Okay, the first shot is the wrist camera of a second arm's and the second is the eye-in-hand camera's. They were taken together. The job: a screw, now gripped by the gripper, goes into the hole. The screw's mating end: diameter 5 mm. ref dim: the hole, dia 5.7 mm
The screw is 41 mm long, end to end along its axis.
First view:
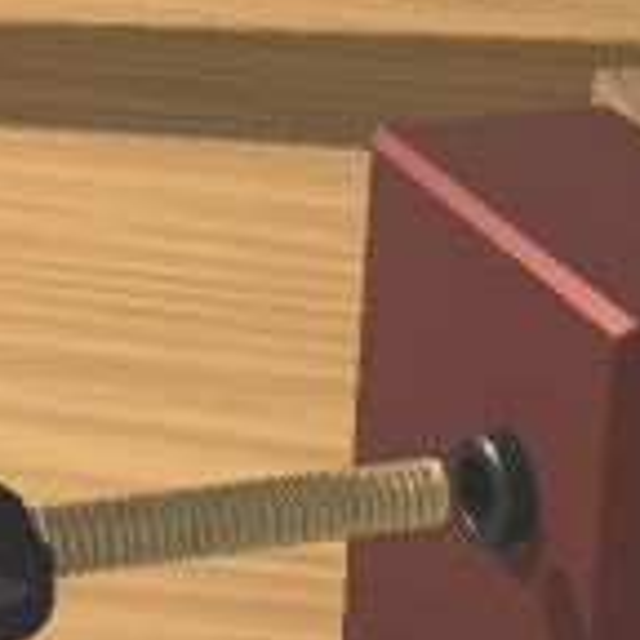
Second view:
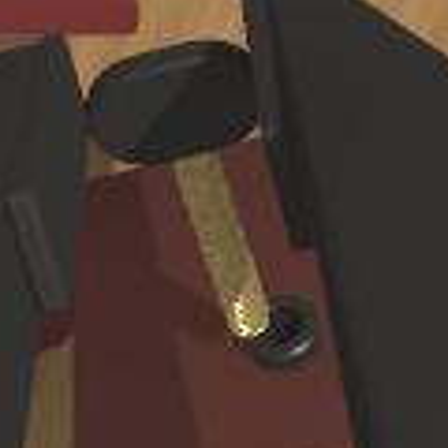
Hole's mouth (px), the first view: (475, 493)
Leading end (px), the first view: (434, 491)
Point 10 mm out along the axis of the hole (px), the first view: (350, 516)
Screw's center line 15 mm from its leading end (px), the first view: (233, 518)
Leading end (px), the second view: (249, 320)
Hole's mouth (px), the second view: (280, 324)
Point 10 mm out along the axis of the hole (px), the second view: (262, 265)
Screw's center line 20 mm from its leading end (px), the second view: (209, 201)
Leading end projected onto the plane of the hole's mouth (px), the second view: (259, 349)
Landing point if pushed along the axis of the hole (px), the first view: (498, 480)
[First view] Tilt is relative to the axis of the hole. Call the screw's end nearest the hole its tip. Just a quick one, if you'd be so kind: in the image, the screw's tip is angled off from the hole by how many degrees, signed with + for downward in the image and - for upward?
+2°
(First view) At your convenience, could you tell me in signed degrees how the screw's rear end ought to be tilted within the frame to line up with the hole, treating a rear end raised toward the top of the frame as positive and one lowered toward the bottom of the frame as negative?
-2°
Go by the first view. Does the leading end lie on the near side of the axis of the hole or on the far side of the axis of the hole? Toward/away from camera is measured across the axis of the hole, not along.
Near side
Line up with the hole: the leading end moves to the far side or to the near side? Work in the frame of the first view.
Far side
